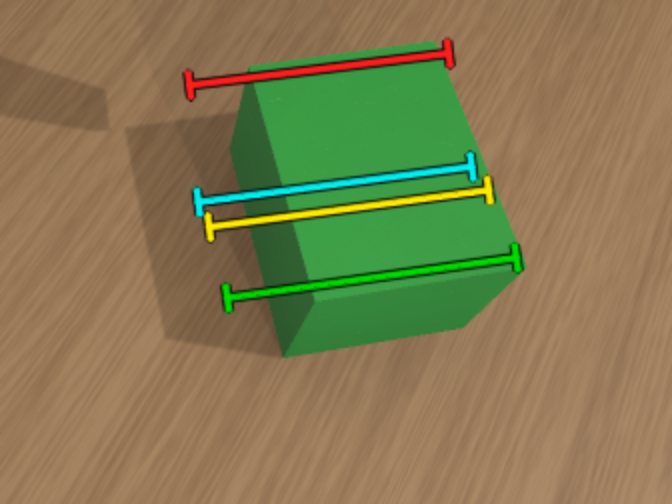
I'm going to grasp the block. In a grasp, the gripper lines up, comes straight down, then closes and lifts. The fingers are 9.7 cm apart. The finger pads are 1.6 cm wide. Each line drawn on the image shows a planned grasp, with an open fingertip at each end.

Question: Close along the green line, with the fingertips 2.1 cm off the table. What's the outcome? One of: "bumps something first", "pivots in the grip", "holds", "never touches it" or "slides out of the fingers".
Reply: holds
